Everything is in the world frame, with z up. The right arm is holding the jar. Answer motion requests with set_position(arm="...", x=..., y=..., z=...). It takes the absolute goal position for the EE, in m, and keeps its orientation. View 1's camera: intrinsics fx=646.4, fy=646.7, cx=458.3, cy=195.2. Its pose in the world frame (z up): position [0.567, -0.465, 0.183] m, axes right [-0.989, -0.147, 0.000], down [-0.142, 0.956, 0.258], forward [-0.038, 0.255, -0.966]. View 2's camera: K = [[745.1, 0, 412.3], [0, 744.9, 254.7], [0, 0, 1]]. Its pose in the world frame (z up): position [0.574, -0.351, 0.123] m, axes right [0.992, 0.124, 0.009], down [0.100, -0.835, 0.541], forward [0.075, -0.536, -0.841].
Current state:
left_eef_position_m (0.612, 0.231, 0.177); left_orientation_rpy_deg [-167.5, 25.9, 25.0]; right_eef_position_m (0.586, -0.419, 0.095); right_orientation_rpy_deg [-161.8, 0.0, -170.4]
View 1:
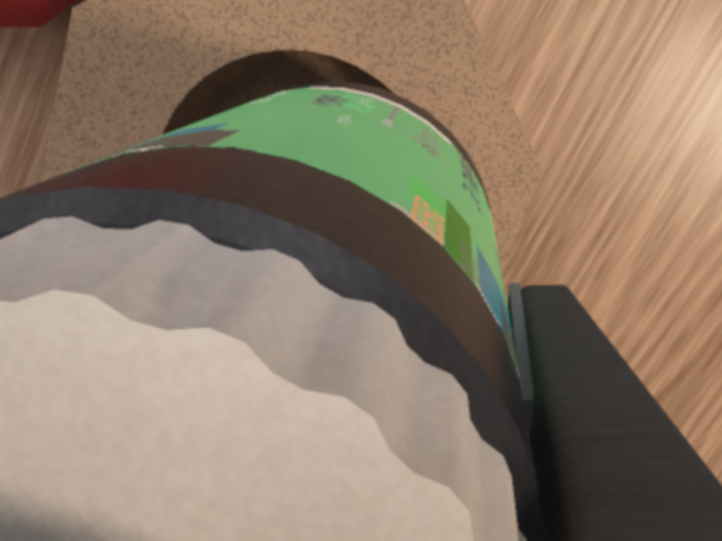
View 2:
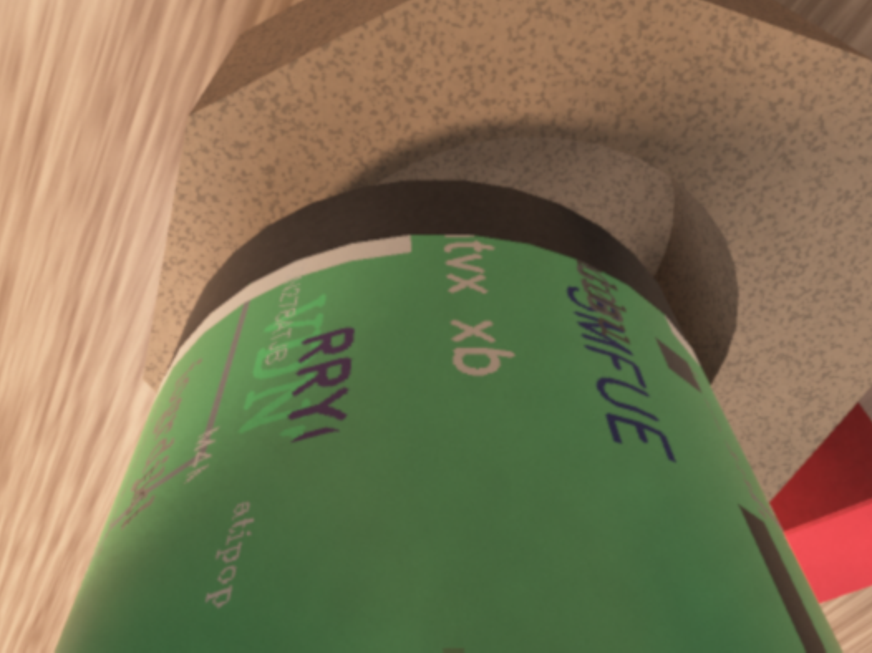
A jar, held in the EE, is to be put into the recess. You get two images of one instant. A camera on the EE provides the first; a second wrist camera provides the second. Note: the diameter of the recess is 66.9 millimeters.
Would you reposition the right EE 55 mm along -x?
set_position(arm="right", x=0.531, y=-0.419, z=0.095)
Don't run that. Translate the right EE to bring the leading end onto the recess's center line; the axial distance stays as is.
set_position(arm="right", x=0.600, y=-0.421, z=0.095)
